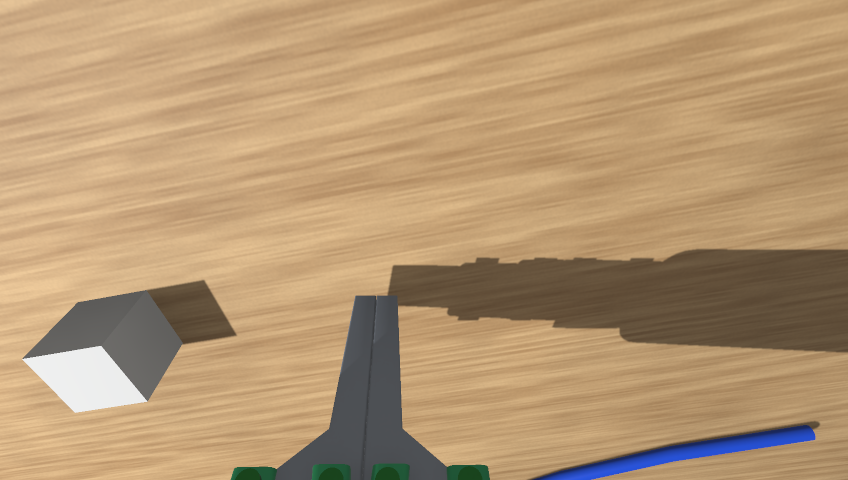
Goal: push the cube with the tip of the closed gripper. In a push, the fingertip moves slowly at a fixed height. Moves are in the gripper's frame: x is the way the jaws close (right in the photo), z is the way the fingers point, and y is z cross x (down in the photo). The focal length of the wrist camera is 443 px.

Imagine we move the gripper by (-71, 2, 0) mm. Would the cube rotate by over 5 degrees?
Yes

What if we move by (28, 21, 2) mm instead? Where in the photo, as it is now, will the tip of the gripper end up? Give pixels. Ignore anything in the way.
(473, 347)
